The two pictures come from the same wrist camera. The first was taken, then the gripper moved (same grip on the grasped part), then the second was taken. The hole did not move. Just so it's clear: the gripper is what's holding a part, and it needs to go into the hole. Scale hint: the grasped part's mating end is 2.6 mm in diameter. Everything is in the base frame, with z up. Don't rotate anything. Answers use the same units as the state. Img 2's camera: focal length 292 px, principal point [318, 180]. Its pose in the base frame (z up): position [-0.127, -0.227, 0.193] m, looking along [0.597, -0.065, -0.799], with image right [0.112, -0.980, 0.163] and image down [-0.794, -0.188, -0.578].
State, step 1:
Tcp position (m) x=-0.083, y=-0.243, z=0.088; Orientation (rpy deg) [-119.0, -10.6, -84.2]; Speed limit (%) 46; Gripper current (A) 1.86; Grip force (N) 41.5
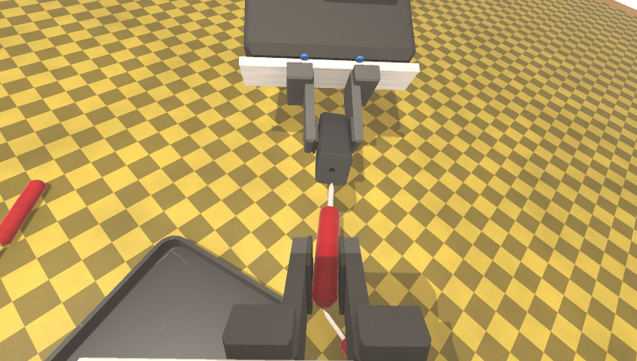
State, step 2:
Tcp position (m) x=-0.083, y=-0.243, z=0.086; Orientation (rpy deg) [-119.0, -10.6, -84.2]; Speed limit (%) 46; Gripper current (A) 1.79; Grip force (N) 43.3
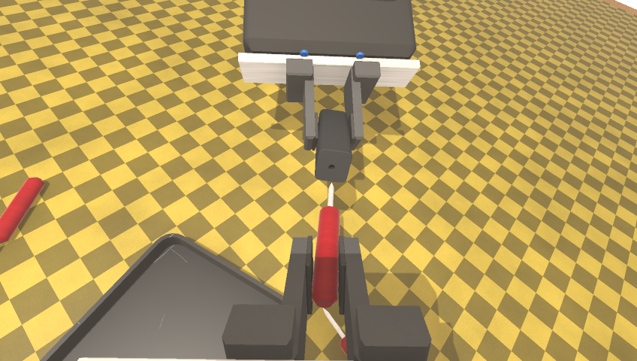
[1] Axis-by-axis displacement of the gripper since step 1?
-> x=0.000, y=0.000, z=-0.002
